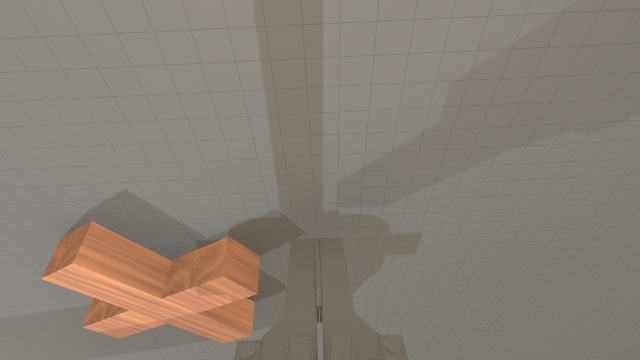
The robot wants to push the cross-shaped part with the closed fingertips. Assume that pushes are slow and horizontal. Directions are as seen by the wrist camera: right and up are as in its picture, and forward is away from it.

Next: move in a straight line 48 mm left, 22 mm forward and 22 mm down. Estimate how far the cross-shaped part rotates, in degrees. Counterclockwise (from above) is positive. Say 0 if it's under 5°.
0

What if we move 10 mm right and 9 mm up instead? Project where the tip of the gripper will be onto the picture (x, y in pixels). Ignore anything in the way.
[342, 226]

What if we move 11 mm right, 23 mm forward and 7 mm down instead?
[342, 255]

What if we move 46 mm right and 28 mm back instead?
[467, 266]
